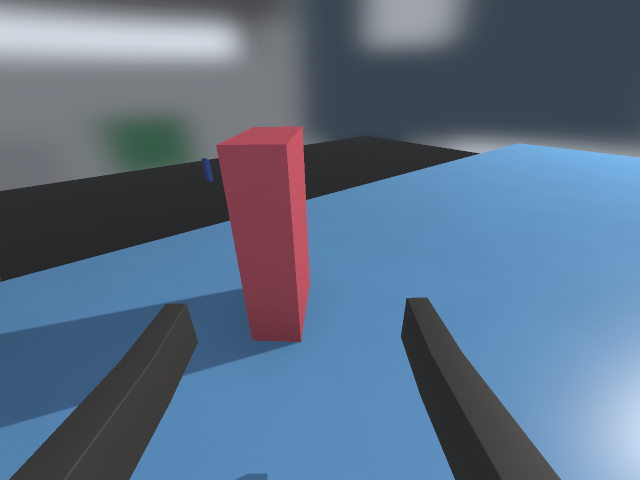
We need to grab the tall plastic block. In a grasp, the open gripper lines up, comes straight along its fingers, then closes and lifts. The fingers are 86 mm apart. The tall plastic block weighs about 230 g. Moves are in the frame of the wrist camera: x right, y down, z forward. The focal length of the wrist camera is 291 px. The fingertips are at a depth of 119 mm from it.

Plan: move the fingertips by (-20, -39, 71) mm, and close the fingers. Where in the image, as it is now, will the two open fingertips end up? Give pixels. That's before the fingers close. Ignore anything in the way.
(209, 232) and (341, 228)

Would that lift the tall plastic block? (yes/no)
yes

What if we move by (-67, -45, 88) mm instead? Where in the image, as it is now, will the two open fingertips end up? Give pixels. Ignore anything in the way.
(152, 224) and (273, 221)

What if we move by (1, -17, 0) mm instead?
(195, 281) and (406, 276)
